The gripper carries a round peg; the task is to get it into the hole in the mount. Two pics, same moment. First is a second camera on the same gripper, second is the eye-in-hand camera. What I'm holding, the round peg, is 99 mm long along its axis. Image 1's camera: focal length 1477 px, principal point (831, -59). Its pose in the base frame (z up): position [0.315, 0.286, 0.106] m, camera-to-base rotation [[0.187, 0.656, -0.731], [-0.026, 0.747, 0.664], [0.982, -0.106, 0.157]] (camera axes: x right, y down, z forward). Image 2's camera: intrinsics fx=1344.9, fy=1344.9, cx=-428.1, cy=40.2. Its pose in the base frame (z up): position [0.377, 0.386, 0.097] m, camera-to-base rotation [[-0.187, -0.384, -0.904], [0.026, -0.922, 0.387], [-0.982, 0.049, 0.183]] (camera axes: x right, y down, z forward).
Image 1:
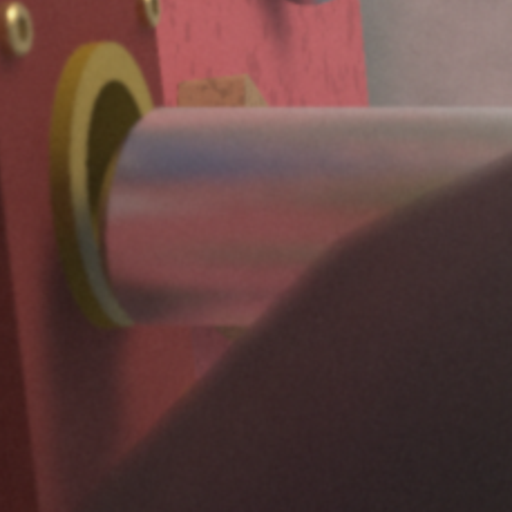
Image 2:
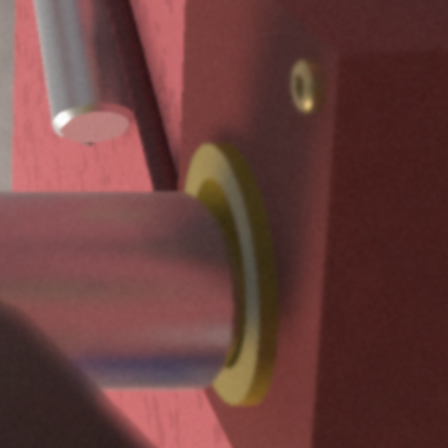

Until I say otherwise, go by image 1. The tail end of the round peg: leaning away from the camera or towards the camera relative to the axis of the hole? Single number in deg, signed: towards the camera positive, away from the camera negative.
8.3
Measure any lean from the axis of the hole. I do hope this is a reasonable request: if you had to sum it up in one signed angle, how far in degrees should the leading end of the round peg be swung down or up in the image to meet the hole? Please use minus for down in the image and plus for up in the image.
-7.1°
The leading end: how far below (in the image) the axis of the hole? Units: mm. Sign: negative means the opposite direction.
4.1
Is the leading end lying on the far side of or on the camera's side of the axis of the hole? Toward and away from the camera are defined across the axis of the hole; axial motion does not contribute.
Camera's side
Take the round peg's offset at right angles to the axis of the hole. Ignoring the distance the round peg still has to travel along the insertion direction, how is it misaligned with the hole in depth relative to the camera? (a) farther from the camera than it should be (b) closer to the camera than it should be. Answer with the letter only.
b
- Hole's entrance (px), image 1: (122, 182)
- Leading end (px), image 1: (142, 215)
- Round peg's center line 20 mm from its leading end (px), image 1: (315, 215)
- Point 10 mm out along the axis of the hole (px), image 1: (208, 171)
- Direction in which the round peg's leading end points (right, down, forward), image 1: [-1.00, 0.00, 0.00]
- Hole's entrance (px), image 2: (217, 272)
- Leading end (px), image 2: (200, 289)
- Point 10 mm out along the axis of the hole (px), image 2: (137, 273)
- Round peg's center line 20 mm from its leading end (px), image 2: (42, 289)
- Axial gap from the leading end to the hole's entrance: 4.7 mm
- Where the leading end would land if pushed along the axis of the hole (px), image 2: (240, 288)
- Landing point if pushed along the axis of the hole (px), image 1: (98, 220)
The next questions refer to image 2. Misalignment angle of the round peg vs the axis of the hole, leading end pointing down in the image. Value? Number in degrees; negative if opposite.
0.9
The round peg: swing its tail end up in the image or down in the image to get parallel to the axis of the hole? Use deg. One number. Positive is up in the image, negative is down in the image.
-0.9
